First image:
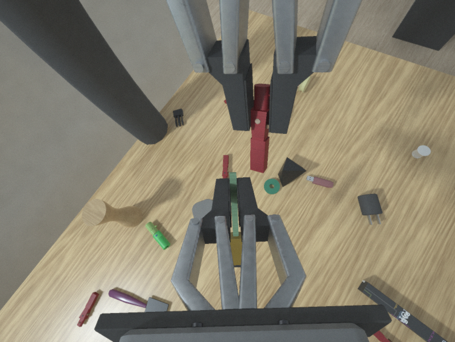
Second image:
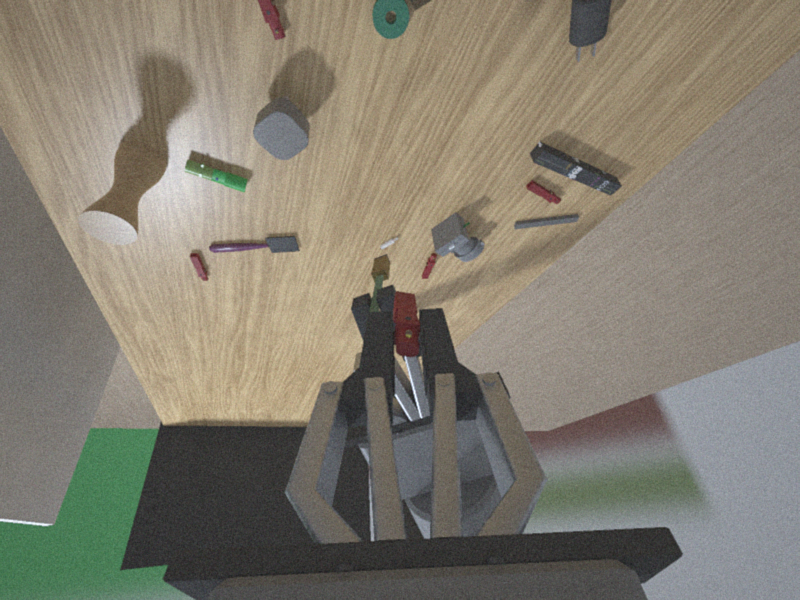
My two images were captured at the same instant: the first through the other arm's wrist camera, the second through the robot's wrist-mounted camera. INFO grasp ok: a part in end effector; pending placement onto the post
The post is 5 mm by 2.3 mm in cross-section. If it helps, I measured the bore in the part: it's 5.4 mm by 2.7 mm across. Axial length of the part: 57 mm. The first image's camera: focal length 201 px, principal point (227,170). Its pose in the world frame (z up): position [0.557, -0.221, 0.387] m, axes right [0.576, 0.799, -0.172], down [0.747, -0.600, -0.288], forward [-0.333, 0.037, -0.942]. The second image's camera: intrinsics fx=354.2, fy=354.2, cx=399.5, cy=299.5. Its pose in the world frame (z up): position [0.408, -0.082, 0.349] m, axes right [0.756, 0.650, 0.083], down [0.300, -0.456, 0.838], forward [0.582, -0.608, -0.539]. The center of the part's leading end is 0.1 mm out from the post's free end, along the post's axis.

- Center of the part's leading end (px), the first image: (258,168)
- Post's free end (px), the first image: (232,172)
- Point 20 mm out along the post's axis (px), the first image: (231,148)
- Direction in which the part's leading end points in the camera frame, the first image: [0.05, 0.80, 0.59]
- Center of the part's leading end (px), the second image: (404,298)
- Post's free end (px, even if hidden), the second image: (373,314)
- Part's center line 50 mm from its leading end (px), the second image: (406,341)
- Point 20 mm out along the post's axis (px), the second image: (371,330)
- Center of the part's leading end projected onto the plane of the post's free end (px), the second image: (404,298)
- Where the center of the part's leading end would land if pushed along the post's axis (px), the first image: (258,169)

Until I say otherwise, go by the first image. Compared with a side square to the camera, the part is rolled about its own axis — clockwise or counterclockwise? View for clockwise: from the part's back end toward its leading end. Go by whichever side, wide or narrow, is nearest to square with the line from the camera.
Clockwise

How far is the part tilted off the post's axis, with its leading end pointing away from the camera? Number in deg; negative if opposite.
0

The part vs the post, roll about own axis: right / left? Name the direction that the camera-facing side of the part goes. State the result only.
Left

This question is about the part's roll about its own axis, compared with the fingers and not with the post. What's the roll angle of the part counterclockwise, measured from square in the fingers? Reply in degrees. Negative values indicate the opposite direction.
-13

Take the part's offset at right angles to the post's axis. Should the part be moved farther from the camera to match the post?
No

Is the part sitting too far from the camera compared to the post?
Yes

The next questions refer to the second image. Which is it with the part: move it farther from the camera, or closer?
Move it farther from the camera, 10 mm.

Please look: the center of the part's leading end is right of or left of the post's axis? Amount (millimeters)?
Right, 16 mm

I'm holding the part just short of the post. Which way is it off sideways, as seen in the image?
Right.
